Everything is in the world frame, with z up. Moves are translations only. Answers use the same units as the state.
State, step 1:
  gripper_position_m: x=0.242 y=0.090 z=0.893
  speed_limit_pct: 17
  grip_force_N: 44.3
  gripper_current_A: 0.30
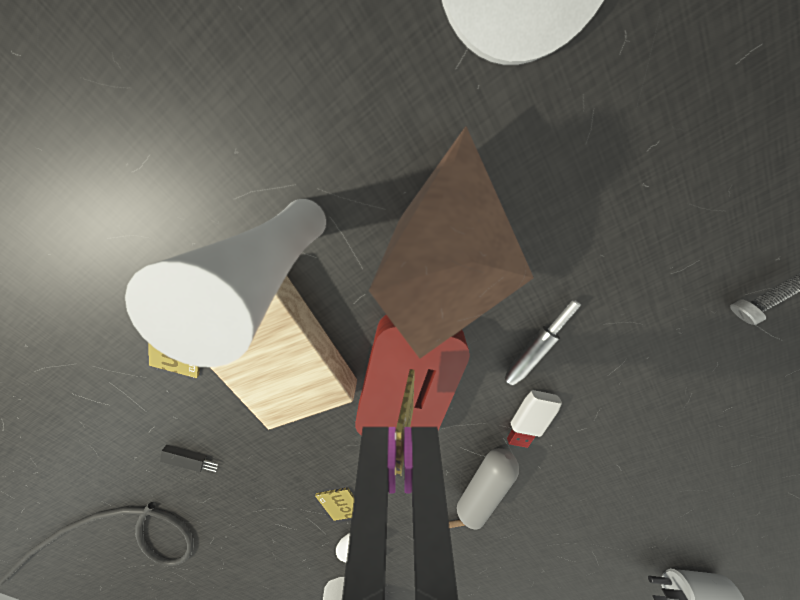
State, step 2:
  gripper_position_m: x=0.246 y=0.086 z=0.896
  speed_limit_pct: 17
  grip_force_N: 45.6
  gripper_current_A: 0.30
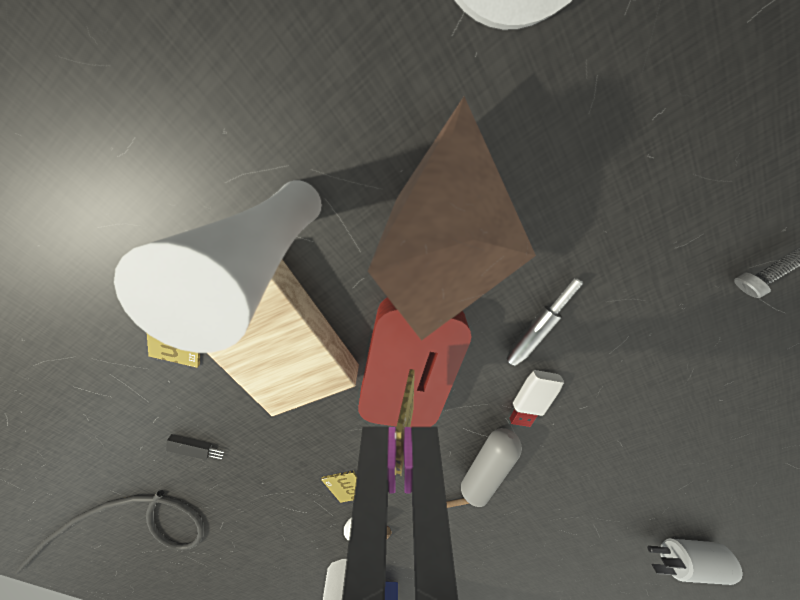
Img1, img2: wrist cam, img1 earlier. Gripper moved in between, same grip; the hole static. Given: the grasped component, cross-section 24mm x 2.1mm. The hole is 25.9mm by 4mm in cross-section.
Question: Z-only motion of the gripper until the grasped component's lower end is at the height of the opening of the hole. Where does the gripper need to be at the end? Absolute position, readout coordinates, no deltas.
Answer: x=0.246 y=0.086 z=0.882
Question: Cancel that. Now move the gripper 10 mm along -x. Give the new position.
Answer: x=0.236 y=0.086 z=0.896
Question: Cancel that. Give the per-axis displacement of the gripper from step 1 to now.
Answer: x=0.004 y=-0.004 z=0.003
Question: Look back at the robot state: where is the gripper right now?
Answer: x=0.246 y=0.086 z=0.896
